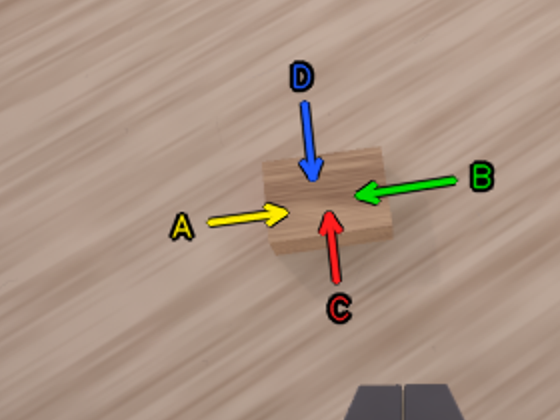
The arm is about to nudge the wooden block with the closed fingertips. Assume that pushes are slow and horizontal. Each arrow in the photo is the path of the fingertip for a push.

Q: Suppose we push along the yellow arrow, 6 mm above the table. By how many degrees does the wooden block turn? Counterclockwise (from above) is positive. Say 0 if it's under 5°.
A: 0
